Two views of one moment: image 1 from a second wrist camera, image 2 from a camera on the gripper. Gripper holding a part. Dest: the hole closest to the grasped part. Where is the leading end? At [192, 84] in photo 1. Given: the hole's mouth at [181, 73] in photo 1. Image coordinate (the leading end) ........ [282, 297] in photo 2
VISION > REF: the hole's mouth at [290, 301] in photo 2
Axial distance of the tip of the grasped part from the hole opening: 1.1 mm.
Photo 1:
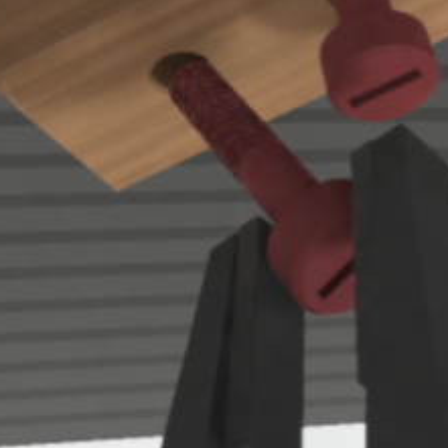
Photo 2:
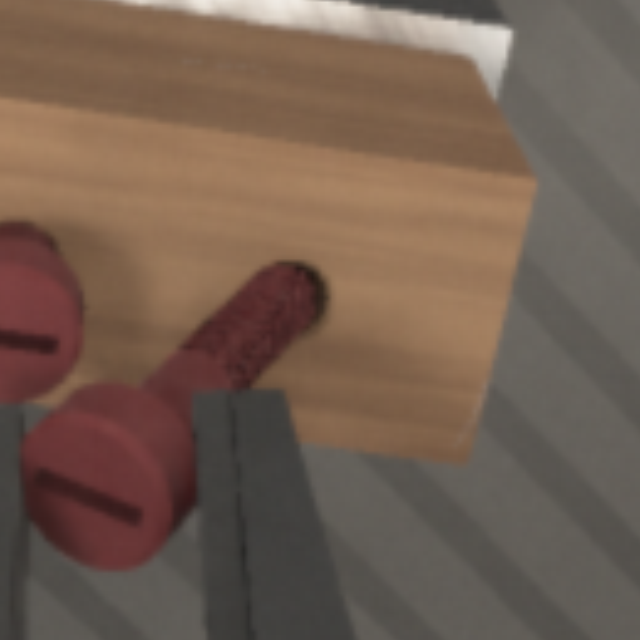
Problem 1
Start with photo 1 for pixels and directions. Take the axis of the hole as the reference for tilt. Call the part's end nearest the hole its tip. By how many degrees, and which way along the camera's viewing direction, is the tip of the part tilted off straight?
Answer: 16° away from the camera
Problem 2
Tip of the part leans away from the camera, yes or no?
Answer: Yes
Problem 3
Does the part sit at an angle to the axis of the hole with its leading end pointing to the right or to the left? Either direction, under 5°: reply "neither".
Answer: left
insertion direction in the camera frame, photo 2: [-0.01, -0.31, 0.95]
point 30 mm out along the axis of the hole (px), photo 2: [333, 547]
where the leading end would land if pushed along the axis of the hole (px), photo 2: [281, 290]
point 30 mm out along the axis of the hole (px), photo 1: [215, 378]
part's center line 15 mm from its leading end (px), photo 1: [268, 171]
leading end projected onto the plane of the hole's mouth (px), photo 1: [191, 74]
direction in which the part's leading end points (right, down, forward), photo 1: [-0.48, -0.36, 0.80]
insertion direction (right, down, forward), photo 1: [-0.15, -0.66, 0.74]
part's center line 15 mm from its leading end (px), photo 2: [189, 393]
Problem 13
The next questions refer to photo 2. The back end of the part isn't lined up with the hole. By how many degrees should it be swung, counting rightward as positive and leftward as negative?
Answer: +25°
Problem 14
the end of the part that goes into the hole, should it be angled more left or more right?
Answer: left
